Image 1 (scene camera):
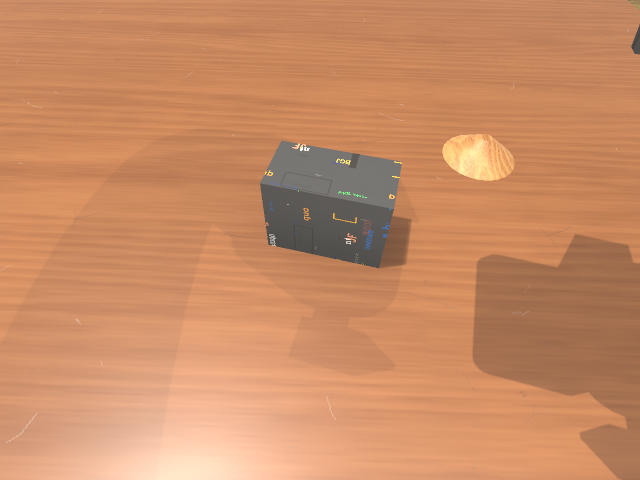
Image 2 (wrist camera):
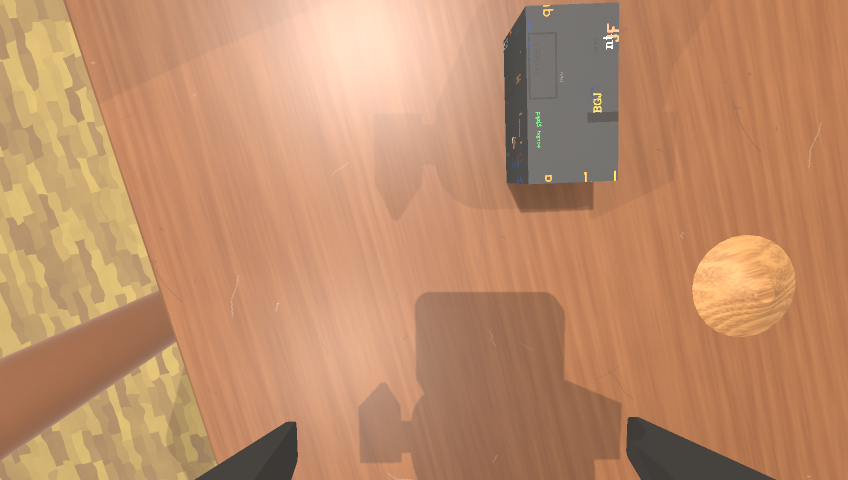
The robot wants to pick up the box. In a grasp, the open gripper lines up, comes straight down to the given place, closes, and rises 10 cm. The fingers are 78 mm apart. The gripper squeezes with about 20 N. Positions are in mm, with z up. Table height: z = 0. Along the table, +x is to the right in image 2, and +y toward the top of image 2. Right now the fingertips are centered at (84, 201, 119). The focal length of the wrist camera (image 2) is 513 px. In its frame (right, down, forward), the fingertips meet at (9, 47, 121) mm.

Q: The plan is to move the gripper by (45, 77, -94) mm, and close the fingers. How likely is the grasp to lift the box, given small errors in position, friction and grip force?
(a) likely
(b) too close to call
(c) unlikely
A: a

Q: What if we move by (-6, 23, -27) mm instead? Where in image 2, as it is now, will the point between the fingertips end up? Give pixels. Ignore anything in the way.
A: (433, 312)
